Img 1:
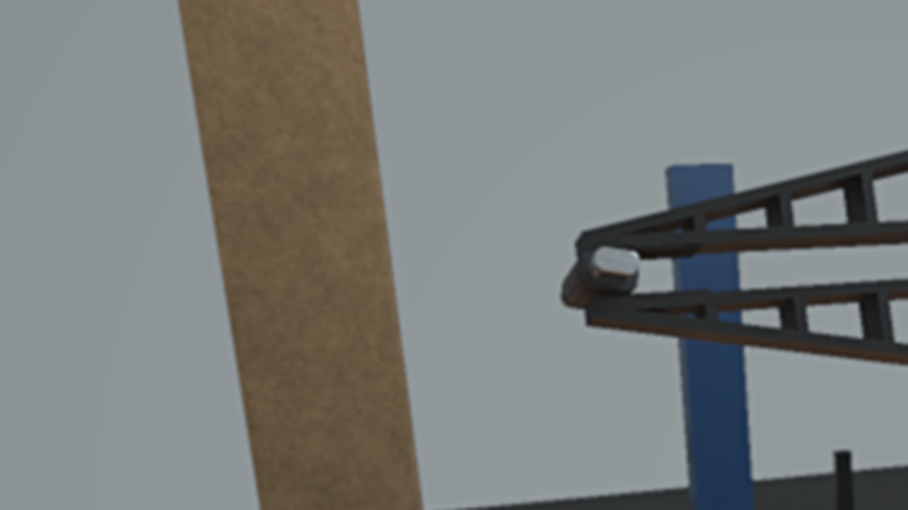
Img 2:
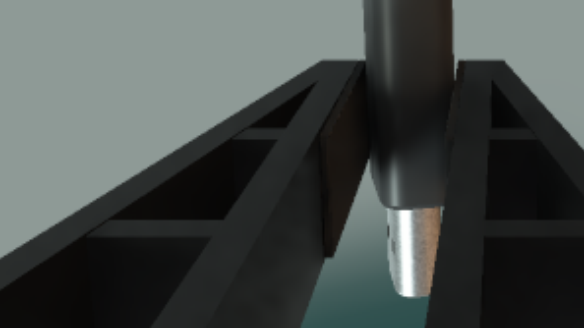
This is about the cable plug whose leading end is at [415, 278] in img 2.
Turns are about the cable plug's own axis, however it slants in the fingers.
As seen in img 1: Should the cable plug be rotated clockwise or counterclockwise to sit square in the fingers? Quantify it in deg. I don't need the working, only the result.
13 degrees counterclockwise
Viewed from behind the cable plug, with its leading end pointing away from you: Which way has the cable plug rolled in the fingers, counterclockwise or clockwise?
Counterclockwise
